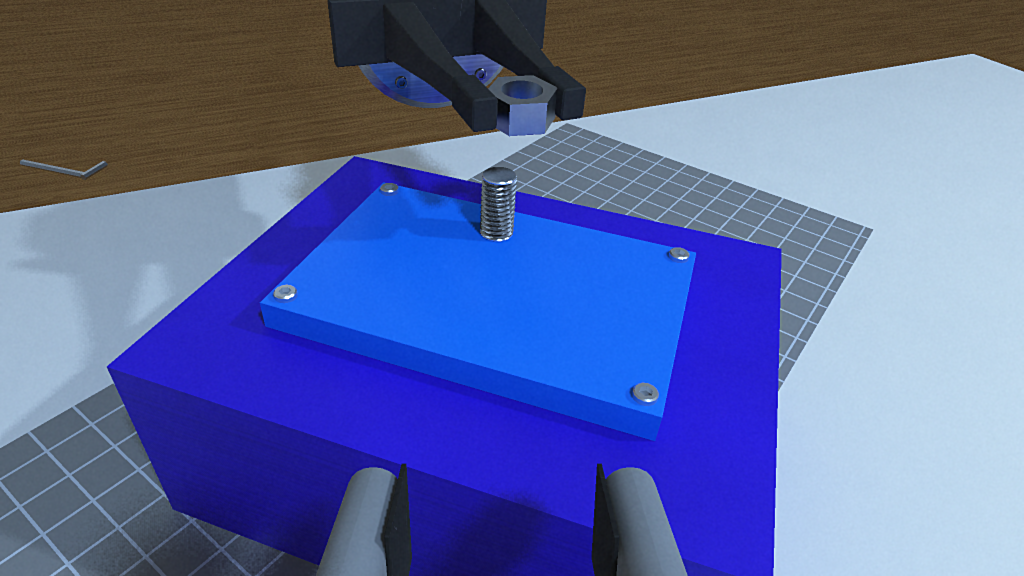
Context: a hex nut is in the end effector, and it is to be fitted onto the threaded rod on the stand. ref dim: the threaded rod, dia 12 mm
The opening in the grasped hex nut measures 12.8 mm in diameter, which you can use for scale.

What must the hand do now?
Swing the hex nut's top 3 degrees further from the camera, pivoting on its leading end. Shift the hex nut 5.7 mm to the left and 1.1 mm further from the camera. Then guide it straight on.
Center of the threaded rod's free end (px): (499, 174)
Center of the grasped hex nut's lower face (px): (520, 120)
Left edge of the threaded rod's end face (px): (482, 173)
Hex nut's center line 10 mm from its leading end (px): (522, 90)
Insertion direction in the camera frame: [-0.05, 0.78, 0.63]
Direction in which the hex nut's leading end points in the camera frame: [-0.03, 0.75, 0.67]

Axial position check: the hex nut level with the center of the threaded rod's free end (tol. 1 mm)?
No
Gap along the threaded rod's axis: 19.8 mm
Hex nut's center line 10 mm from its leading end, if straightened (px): (522, 89)
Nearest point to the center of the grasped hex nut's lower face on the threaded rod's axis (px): (502, 118)
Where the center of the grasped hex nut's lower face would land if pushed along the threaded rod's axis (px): (516, 177)
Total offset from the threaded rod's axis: 5.8 mm
